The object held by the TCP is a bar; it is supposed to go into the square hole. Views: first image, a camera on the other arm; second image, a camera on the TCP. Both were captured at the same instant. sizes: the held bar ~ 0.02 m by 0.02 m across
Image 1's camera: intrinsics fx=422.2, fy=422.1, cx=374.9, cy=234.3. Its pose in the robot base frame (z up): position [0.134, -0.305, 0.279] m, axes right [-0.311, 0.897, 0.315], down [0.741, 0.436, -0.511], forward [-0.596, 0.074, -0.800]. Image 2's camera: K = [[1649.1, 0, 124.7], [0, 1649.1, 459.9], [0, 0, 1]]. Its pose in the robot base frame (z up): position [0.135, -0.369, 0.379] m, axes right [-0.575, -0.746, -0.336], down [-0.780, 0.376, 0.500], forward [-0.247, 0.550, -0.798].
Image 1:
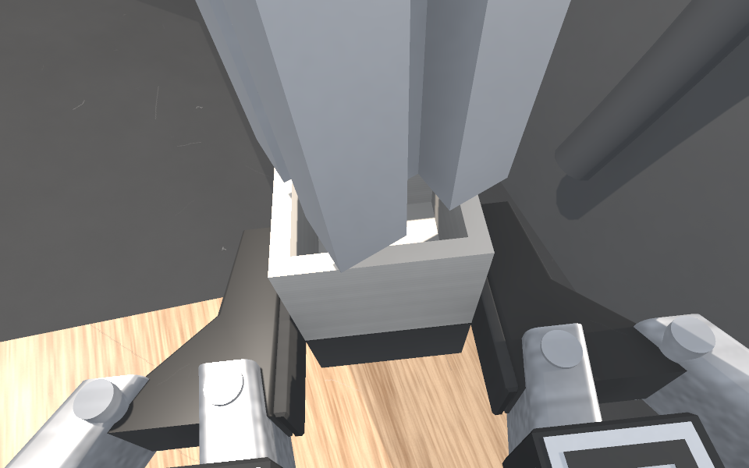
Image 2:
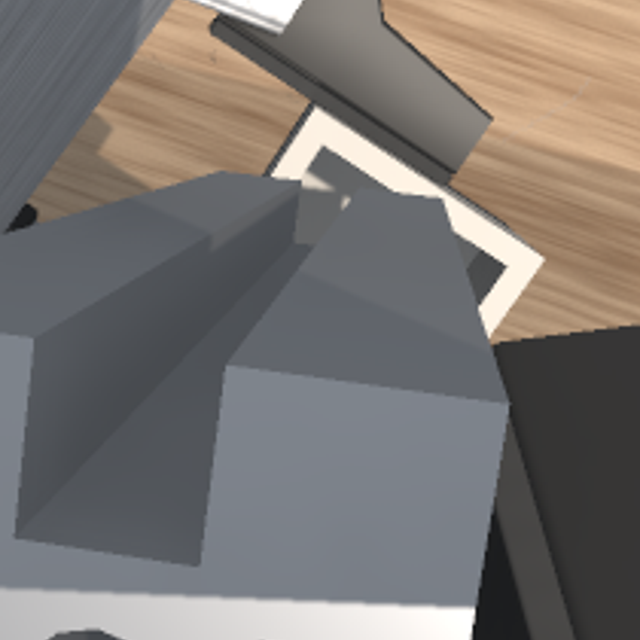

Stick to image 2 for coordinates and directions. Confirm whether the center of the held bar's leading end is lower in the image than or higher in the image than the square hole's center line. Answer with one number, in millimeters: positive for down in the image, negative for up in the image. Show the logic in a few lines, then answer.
Tip at (315, 294), square hole at (352, 298)
Gap along the axis ≈ 7.9 mm
Pushed straight in, it lands at (314, 282)
Its miss has a component of 14.9 px up in the image
Scale that way ≈ 10.4 px/mm
Offset = 14.9 / 10.4 = 1.4 mm
So: -1.4
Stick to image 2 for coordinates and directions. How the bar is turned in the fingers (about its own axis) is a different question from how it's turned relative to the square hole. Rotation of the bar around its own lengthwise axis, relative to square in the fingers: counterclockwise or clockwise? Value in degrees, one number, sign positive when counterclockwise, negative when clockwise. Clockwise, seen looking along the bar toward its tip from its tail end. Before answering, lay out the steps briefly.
Across its tip, its midline runs from (206, 280) to (425, 309)
Square in the fingers, that would run from (206, 306) to (426, 282)
So it's rolled about 14° clockwise
So: -14
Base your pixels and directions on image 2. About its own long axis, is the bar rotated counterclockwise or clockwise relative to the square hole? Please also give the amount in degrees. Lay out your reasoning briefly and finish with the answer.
Across its tip, its midline runs from (206, 280) to (425, 309)
Matched to the square hole, that would run from (223, 233) to (406, 355)
So it's rolled about 26° counterclockwise
So: 26° counterclockwise
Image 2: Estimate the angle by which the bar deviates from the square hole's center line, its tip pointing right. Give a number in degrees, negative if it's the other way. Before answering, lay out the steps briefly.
Tip at (315, 294)
50 mm back along its center line: (267, 380)
If it were straight, that would be at (319, 412)
The difference has a component of 52.7 px left
At about 16.25 px/mm, that's 52.7 / 16.25 = 3.2 mm
Its tail end leans asin(3.2 / 50) = 4° that way, so its tip points right
So: 4
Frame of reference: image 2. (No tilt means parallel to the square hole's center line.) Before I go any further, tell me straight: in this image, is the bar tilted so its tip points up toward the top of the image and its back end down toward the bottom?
No
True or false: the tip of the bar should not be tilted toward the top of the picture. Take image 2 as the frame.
False
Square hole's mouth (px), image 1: (371, 179)
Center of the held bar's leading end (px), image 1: (375, 157)
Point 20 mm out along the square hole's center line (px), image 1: (355, 34)
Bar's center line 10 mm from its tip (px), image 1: (369, 85)
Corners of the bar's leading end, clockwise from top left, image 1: (256, 139), (402, 70), (507, 177), (341, 273)
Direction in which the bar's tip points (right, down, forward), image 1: [0.06, 0.49, 0.87]
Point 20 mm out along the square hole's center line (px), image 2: (358, 333)
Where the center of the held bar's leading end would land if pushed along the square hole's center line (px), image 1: (379, 201)
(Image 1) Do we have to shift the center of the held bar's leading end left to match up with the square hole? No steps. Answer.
Yes
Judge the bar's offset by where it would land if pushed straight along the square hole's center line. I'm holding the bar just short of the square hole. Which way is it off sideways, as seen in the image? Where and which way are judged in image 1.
Right.
